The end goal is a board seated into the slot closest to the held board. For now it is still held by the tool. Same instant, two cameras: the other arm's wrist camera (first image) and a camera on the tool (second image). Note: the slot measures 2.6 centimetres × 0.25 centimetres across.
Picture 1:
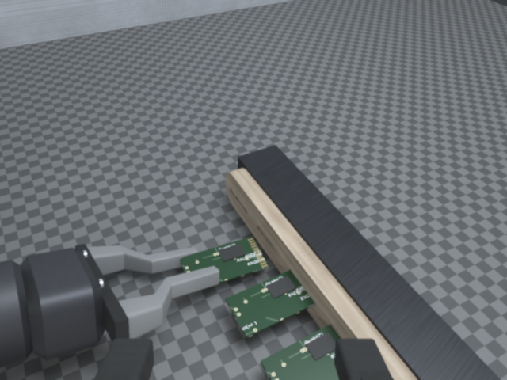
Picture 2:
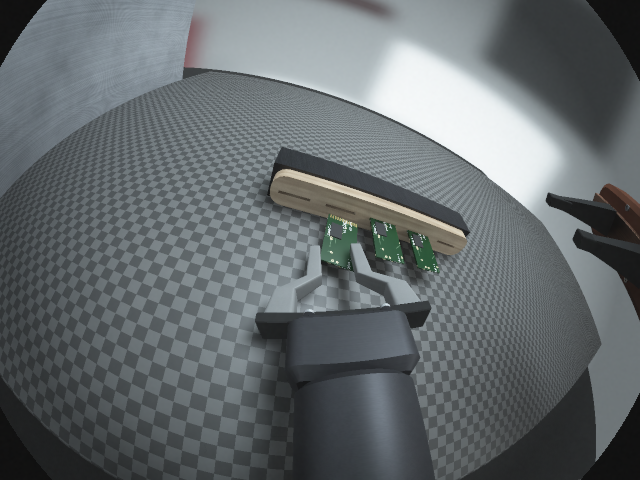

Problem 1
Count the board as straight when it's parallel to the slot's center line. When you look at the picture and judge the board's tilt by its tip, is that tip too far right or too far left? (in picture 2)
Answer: The tip is too far right.
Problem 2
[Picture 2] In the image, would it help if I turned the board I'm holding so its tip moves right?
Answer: No
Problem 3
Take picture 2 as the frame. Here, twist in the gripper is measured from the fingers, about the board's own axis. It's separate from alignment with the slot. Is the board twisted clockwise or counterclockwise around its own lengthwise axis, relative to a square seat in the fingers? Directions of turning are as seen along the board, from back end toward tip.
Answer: clockwise
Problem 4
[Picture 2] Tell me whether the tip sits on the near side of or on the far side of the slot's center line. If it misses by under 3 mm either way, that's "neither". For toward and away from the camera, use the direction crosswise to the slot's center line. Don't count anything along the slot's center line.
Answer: far side
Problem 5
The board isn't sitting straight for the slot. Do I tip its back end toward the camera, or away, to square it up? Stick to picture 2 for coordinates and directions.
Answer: Away
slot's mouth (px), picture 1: (267, 239)
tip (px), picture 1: (260, 251)
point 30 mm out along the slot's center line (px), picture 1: (223, 257)
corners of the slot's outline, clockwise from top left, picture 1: (256, 224), (278, 252), (277, 255), (256, 227)
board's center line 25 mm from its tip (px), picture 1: (221, 263)
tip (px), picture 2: (343, 219)
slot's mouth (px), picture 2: (340, 209)
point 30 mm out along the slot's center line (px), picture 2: (341, 236)
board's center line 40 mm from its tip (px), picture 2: (338, 257)
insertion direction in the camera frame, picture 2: [0.06, -0.72, 0.69]
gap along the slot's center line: 6.5 mm
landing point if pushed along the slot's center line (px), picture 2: (342, 214)
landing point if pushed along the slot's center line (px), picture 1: (269, 247)
